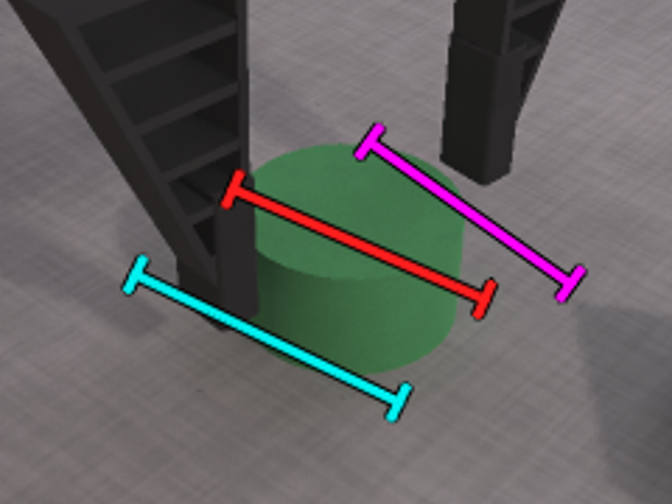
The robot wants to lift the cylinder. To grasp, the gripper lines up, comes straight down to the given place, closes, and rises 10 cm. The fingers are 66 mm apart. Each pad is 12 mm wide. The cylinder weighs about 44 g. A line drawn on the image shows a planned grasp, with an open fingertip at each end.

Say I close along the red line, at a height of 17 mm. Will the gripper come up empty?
No.
